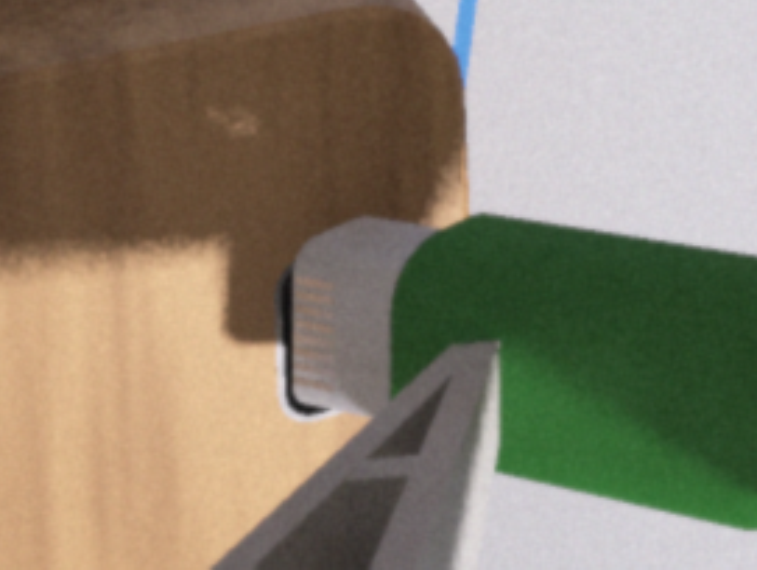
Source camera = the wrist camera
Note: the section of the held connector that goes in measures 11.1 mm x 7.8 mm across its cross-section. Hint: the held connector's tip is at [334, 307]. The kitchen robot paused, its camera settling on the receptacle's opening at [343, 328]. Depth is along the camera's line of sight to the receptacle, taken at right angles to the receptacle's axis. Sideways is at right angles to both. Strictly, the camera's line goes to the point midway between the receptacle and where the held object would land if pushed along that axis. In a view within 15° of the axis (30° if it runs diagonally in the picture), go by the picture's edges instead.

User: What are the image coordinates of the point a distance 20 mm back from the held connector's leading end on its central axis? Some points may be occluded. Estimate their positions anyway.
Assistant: [562, 351]

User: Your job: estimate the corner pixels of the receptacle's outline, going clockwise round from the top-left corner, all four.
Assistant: [279, 267], [399, 235], [405, 387], [286, 423]

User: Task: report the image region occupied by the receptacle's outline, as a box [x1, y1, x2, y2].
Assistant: [279, 235, 405, 423]

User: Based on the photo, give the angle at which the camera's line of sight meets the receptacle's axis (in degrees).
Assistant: 28

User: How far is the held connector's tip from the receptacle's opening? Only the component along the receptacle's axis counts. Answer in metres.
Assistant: 0.0050 m

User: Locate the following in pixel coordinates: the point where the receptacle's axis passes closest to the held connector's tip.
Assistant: [358, 359]

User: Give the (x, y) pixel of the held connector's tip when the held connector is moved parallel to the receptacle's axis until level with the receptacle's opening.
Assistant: [320, 277]

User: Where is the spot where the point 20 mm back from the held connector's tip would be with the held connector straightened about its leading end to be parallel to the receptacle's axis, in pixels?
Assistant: [400, 448]

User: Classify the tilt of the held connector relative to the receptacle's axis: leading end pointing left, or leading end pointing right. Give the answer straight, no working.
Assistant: Left

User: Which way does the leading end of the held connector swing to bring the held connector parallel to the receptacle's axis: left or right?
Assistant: Right

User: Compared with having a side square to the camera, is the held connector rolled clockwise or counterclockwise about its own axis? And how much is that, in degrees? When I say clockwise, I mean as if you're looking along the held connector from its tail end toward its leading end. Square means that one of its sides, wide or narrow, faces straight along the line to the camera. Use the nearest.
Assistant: 27 degrees counterclockwise

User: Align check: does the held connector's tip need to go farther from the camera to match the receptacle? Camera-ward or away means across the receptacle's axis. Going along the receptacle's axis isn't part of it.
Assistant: Yes

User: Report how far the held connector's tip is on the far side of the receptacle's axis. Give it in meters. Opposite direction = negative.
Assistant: -0.0045

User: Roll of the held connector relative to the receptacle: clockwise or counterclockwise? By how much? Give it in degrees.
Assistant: 5 degrees clockwise

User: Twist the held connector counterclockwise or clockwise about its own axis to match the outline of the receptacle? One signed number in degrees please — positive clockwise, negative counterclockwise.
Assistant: -5
